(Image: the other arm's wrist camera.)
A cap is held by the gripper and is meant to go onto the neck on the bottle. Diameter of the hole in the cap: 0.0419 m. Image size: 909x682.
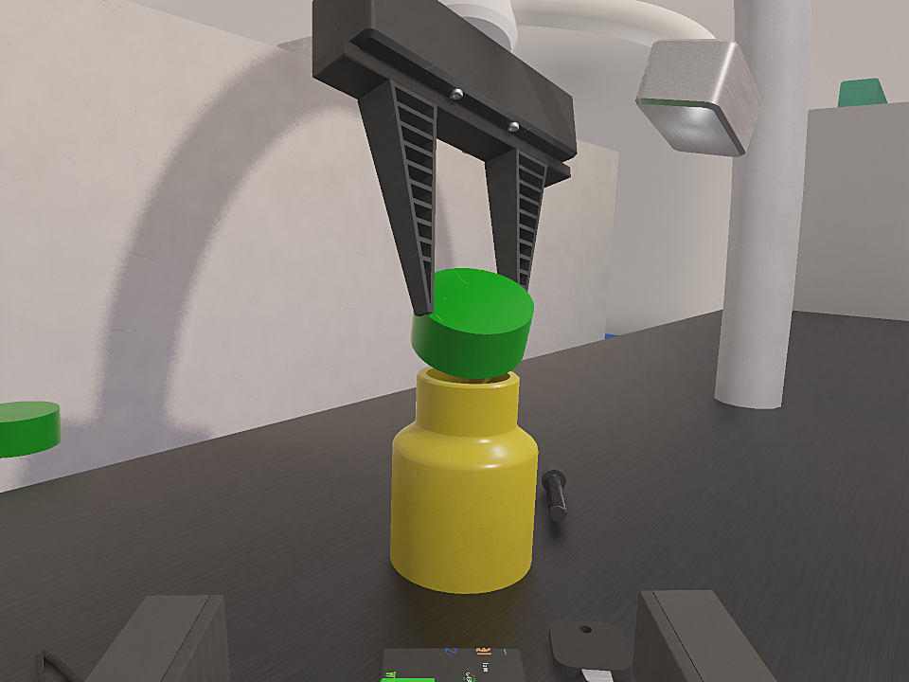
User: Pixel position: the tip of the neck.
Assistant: (468, 374)
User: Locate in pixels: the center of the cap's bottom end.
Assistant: (467, 342)
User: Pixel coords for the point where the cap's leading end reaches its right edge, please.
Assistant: (524, 349)
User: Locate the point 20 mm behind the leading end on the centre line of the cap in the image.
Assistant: (474, 299)
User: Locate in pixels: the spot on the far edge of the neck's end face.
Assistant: (468, 364)
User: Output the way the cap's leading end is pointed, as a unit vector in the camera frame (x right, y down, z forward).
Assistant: [-0.12, 0.80, 0.59]
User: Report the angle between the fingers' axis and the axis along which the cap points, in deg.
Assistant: 48.6°
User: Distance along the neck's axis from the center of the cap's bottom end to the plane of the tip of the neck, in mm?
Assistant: 12.3 mm
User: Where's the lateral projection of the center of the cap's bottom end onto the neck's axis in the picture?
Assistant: (469, 342)
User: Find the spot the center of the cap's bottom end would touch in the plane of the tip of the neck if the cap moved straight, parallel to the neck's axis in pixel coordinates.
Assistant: (466, 373)
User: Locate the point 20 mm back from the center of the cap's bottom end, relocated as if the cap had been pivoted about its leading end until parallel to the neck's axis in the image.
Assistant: (469, 290)
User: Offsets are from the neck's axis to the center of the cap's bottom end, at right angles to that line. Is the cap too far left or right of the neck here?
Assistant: left
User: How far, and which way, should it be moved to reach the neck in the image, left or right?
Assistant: 0.7 mm right
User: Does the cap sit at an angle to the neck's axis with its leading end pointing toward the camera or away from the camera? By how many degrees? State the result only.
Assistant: Away, 26.5°
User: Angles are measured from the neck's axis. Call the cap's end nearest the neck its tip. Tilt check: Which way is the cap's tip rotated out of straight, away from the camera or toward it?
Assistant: The tip is rotated 26.5° away from the camera.
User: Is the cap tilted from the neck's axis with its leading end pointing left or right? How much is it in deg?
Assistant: Left, 5.8°
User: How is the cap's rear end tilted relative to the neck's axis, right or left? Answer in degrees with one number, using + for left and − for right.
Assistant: -5.8
